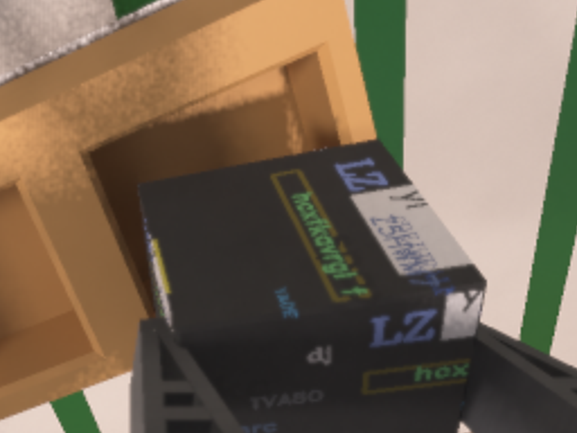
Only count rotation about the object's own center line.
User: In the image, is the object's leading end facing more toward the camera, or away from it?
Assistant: Away
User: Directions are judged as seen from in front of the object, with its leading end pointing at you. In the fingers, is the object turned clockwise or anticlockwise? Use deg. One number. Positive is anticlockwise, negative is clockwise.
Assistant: -17
